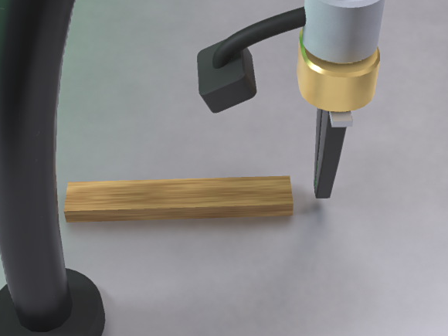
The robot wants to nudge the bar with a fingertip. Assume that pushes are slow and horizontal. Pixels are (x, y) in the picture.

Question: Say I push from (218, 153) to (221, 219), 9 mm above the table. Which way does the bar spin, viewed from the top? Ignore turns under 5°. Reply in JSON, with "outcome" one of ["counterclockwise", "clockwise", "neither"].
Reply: {"outcome": "clockwise"}

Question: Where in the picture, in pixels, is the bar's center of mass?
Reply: (179, 198)
